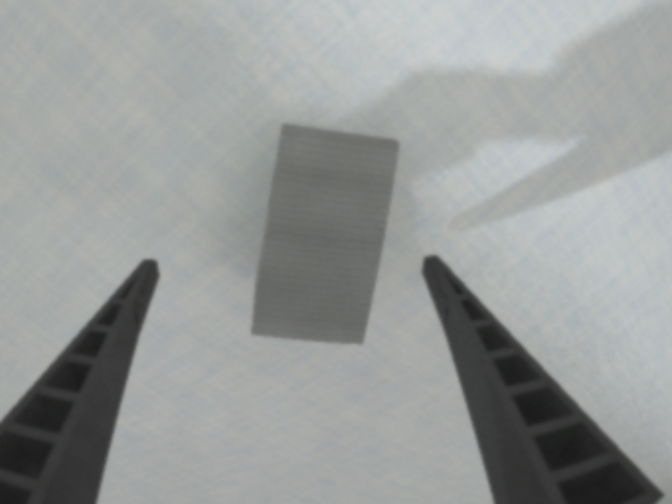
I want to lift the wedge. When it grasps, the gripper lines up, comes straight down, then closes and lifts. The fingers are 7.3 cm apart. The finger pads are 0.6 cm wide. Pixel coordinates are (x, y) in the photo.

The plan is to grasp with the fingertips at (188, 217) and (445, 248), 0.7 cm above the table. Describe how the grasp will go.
It's held firmly, and lifts cleanly.
